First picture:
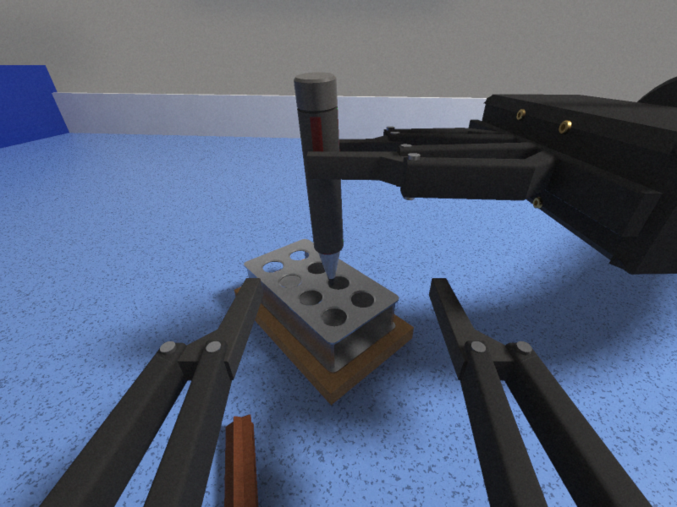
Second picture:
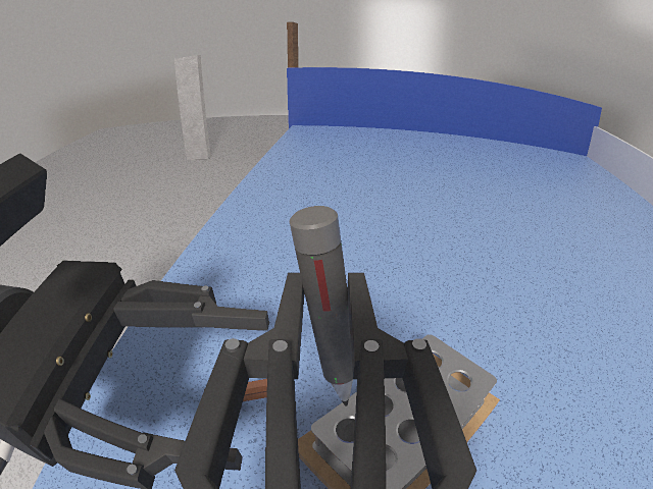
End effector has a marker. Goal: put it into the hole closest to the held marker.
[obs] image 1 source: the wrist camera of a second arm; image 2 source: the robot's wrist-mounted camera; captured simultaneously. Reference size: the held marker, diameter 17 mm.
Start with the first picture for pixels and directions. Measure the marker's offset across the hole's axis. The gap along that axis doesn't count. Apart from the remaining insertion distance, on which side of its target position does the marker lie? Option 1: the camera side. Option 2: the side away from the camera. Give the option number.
1
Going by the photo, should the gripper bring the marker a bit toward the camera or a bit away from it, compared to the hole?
A bit away from the camera, 4 mm.
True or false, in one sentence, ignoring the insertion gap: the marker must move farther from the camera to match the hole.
True, it must move farther from the camera.
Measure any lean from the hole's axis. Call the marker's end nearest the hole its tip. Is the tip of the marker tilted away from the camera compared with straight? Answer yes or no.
yes
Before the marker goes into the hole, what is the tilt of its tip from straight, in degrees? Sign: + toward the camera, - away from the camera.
-7.6°
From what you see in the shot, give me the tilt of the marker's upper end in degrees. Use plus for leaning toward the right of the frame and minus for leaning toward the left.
-2.2°
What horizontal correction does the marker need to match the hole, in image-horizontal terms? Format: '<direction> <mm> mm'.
right 1 mm
